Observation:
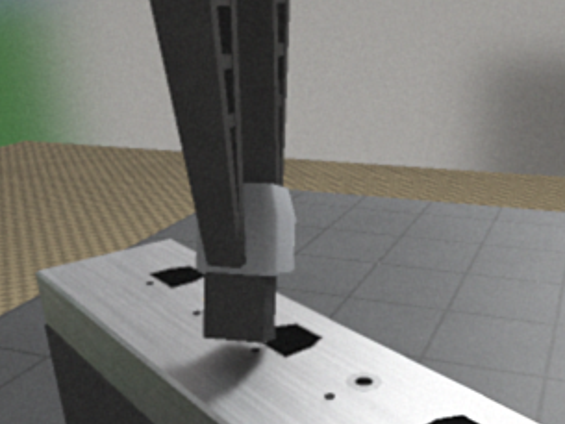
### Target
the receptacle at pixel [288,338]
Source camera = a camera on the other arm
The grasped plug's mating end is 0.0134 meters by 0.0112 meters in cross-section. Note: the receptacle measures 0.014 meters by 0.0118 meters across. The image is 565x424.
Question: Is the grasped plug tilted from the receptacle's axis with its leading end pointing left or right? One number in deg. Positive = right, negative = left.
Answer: -5.8
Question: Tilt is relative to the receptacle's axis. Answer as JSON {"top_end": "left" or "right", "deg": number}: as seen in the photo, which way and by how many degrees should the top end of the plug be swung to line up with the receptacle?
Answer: {"top_end": "left", "deg": 5.8}
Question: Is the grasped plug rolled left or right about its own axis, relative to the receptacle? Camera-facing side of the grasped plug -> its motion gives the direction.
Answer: Right
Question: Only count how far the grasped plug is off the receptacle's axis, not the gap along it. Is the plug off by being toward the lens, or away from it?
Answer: Toward the lens, 4.9 mm.
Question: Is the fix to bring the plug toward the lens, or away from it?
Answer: Away from the lens, 4.9 mm.
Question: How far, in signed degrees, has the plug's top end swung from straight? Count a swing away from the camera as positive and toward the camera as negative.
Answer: +18.6°
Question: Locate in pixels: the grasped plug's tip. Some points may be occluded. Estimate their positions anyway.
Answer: (243,337)
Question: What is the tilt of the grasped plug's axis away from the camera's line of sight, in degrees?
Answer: 81.8
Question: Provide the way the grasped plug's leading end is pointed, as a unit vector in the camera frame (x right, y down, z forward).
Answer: [-0.05, 0.99, 0.10]
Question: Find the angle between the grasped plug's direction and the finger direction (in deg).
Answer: 19.4
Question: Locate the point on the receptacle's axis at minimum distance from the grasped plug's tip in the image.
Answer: (287,324)
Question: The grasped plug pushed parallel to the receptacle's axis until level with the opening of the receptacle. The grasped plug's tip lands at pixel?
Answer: (244,351)
